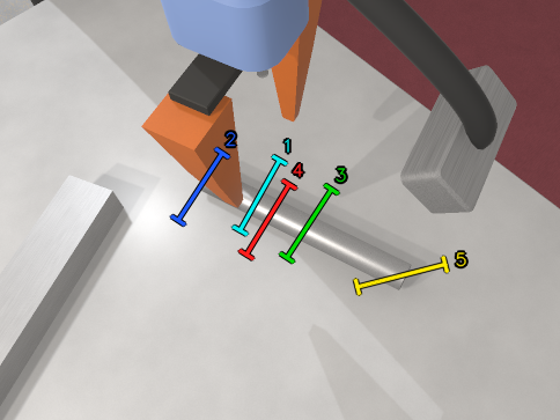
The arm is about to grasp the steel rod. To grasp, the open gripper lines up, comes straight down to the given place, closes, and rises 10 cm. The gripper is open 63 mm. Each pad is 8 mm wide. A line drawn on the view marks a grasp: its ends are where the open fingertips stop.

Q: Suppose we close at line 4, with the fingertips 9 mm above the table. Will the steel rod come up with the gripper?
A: Yes.
